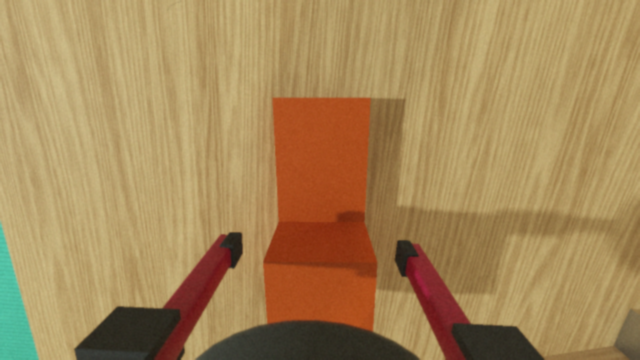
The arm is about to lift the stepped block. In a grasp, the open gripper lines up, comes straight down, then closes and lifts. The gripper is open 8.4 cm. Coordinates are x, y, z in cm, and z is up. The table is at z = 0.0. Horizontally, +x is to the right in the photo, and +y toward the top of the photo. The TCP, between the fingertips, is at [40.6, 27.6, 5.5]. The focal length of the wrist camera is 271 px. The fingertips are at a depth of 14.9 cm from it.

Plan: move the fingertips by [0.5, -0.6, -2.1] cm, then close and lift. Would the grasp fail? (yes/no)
no

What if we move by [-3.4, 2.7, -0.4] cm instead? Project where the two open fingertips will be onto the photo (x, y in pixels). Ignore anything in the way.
[179, 194] and [334, 201]
